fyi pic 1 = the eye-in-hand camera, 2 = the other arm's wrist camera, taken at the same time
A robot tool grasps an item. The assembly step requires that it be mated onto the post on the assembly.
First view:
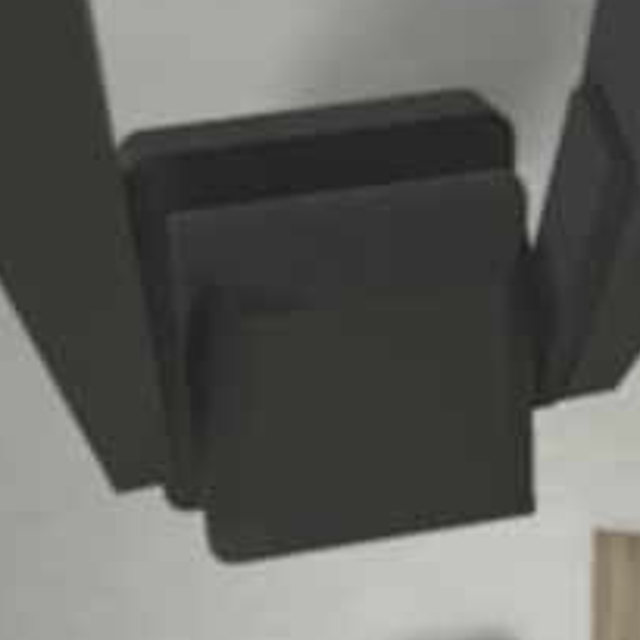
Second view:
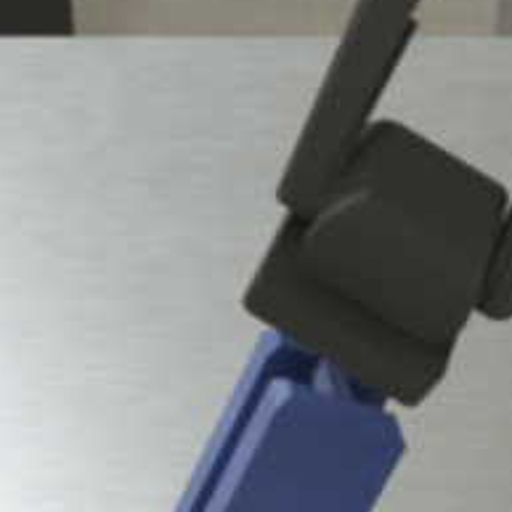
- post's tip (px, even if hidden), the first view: (350, 284)
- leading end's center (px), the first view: (316, 283)
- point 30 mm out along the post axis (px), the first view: (371, 294)
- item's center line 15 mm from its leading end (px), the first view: (348, 345)
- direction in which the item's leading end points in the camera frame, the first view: [-0.17, -0.37, 0.91]
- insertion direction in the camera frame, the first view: [-0.02, -0.04, 1.00]
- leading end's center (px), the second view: (355, 293)
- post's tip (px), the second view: (337, 378)
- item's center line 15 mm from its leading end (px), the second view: (394, 243)
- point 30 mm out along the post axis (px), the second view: (410, 242)
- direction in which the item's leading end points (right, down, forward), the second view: [-0.39, 0.59, 0.70]
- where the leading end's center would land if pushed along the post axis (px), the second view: (317, 365)
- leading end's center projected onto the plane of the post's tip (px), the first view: (310, 279)
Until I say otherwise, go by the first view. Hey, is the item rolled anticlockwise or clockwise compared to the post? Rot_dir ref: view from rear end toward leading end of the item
clockwise
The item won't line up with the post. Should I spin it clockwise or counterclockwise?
Spin it 17° counterclockwise.
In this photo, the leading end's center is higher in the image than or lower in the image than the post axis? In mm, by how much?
0.5 mm higher
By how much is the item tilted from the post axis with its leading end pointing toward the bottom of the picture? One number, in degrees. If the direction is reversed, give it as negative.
-20
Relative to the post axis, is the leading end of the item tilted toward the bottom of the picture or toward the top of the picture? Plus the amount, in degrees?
20 degrees up
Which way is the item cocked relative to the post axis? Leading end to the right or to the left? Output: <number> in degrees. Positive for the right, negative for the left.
-9
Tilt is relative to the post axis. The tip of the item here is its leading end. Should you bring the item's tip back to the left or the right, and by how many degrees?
The right, 9°
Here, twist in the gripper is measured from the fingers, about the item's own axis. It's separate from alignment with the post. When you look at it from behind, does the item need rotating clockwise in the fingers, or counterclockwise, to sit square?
counterclockwise
